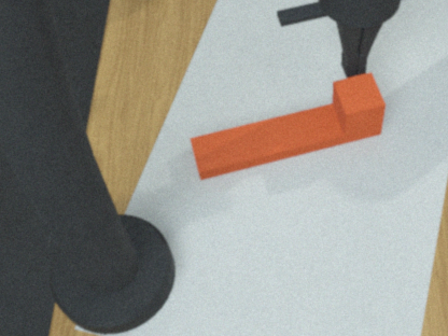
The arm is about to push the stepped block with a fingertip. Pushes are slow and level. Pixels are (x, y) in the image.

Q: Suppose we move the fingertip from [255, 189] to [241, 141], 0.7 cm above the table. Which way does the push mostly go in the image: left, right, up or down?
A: up

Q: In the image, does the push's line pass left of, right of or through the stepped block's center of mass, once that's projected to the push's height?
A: Left of it

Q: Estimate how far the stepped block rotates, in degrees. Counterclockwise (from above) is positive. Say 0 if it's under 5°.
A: -20
